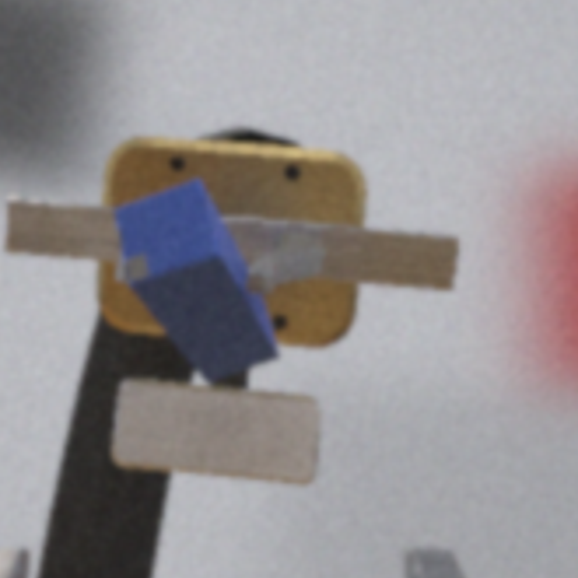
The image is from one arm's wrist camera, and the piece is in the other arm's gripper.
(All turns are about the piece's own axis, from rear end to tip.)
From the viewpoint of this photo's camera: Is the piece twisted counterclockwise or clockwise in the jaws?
Counterclockwise
